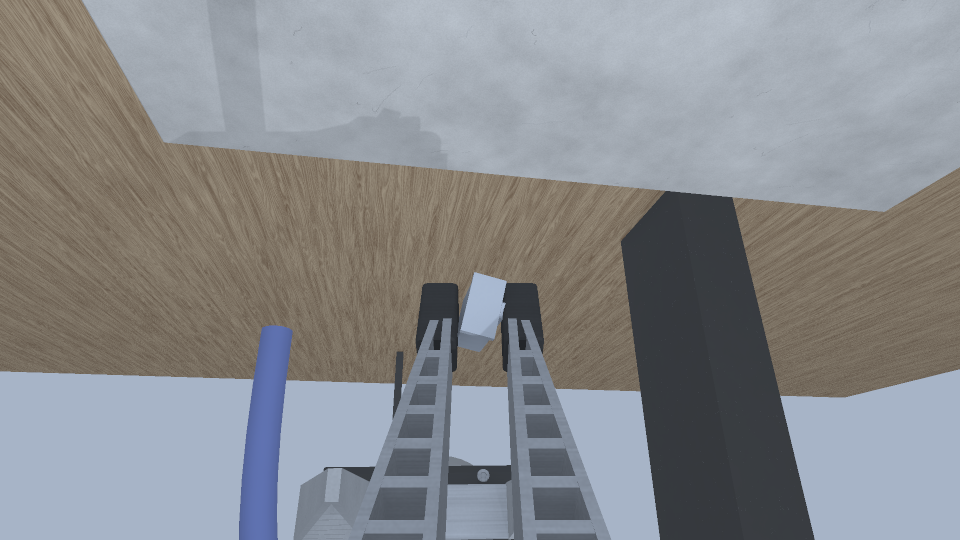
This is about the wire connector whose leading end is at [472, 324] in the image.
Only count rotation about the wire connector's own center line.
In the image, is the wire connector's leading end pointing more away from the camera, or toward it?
away

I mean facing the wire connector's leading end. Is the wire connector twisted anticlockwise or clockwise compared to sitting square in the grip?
anticlockwise

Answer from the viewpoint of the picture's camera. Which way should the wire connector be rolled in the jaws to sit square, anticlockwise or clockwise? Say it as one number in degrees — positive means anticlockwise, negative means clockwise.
12.4
